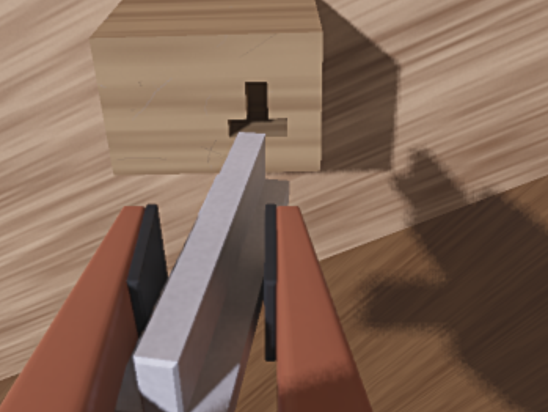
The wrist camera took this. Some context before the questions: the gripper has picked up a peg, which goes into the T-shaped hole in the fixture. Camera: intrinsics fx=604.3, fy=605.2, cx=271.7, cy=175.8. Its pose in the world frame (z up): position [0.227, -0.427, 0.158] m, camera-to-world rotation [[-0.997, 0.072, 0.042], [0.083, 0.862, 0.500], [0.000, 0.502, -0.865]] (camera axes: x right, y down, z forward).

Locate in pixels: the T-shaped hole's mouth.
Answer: (257, 110)
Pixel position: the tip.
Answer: (253, 165)
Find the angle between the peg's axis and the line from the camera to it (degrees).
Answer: 32°
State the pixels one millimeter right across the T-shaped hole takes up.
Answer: 4.5
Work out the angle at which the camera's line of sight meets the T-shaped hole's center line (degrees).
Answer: 24°
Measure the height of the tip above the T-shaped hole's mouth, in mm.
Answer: 30.8 mm
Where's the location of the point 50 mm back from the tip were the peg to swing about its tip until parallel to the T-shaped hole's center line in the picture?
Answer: (240, 403)
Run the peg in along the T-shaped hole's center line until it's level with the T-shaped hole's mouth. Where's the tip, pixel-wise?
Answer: (257, 96)
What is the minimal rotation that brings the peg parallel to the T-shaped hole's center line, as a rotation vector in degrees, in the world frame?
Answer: [0, -9, 0]
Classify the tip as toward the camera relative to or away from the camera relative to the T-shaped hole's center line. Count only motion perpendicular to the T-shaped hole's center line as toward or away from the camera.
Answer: Toward
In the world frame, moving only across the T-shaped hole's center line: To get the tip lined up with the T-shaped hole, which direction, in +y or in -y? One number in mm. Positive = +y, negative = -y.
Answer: 3.3
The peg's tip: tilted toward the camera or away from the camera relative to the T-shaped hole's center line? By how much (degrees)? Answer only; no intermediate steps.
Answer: Toward, 2°
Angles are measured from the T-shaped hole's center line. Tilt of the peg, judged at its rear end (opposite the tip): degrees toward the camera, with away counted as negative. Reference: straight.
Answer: -2°
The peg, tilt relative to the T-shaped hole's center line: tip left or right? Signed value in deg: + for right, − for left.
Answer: 9
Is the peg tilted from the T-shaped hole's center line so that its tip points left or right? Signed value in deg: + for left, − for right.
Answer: -9
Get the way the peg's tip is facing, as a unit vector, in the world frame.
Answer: [-0.16, 0.00, -0.99]
